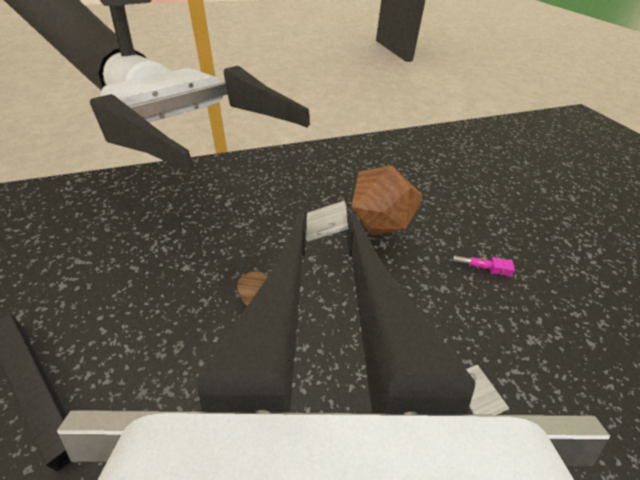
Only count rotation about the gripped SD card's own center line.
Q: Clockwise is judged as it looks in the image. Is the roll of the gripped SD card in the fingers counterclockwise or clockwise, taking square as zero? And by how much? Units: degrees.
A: Counterclockwise, 21°
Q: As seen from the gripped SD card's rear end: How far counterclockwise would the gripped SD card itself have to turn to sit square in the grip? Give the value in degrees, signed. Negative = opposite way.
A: -21
